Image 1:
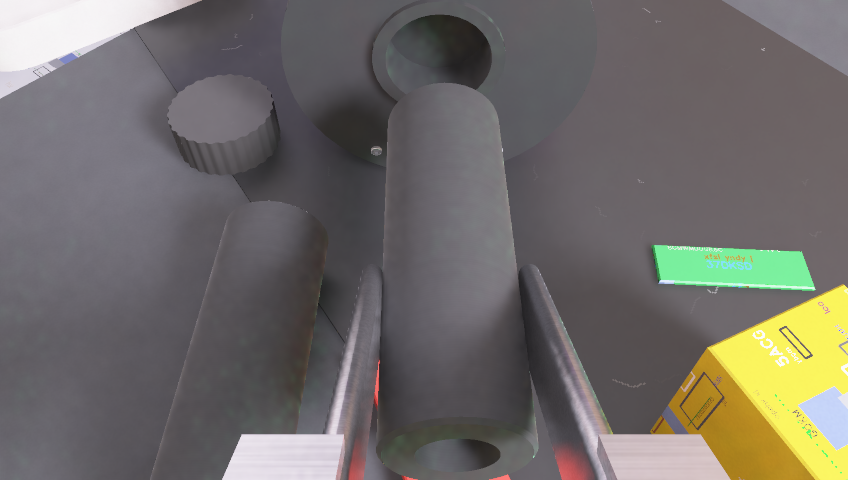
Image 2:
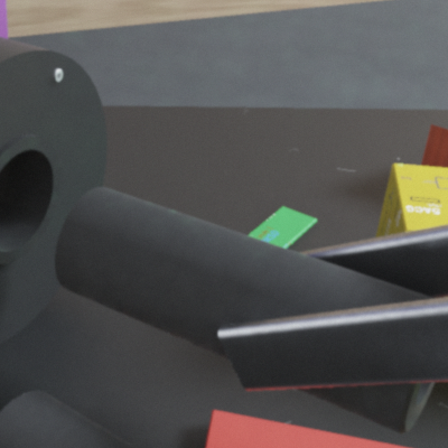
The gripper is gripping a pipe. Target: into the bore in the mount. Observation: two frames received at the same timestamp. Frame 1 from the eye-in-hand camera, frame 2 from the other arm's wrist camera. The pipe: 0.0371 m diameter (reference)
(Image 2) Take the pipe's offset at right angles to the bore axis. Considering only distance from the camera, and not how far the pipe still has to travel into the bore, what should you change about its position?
Move it closer to the camera
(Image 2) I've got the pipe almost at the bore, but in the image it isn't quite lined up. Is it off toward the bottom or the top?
bottom
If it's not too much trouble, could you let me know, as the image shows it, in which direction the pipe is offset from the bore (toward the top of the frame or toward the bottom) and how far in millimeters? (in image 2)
Toward the bottom of the frame, 3.2 mm
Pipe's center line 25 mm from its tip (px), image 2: (151, 263)
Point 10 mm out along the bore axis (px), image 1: (439, 79)
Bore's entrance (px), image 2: (20, 201)
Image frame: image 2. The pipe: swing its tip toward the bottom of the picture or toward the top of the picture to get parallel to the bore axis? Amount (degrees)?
Up, 1 deg
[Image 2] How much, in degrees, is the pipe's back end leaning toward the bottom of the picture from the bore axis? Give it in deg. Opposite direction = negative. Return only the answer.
-1
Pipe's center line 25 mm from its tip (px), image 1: (445, 181)
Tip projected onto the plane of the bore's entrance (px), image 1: (441, 73)
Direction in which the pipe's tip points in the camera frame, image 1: [-0.01, -0.77, 0.63]
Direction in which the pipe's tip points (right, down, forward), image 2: [-0.78, -0.31, 0.54]
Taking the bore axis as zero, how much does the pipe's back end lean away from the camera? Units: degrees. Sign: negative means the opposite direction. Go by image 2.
0
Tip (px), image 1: (443, 128)
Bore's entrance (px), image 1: (438, 61)
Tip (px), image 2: (88, 239)
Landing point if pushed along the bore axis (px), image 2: (22, 212)
